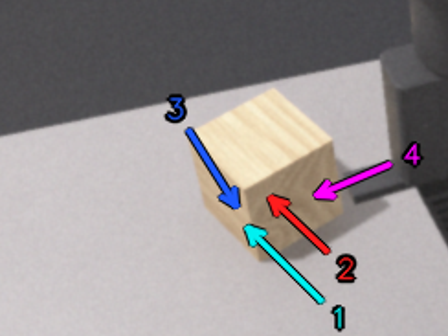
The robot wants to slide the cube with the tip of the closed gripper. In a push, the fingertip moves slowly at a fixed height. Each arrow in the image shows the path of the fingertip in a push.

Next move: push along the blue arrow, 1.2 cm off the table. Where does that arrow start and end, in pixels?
From [189, 130] to [235, 205]

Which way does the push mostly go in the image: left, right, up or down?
down

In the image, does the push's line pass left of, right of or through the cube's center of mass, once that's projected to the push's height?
Left of it

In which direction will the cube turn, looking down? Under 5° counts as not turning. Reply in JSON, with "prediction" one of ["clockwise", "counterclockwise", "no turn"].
{"prediction": "counterclockwise"}
